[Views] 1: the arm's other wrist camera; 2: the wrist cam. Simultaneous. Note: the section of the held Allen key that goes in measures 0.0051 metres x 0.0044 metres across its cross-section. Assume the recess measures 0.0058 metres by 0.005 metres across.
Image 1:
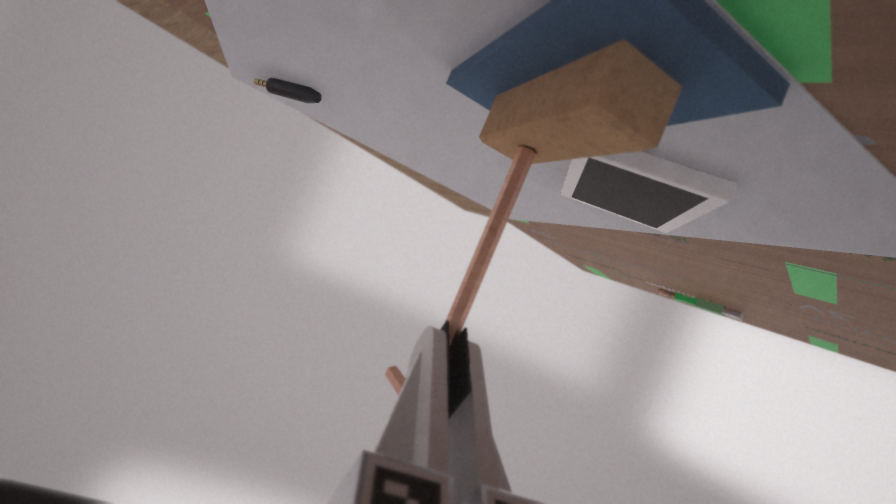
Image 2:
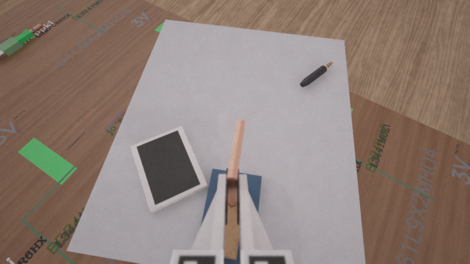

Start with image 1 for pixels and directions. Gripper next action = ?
It's lined up and straight, so push it straight in.
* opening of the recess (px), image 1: x=527, y=149
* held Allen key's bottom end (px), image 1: x=527, y=149
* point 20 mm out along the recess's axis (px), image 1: x=499, y=216
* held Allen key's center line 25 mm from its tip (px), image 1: x=492, y=233
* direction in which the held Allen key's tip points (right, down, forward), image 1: [0.39, -0.92, 0.04]
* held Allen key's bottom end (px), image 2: x=232, y=203
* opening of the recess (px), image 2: x=232, y=203
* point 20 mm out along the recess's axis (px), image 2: x=232, y=198
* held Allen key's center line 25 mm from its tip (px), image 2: x=232, y=196
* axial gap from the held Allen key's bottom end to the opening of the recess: 0.0002 m
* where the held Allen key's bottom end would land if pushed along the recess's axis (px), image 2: x=232, y=203
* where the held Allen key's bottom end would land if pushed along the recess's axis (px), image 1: x=527, y=149
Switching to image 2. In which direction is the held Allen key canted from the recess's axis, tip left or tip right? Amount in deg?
0°
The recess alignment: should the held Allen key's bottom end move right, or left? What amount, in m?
0.0000 m
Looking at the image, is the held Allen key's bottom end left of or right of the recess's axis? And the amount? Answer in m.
0.0000 m
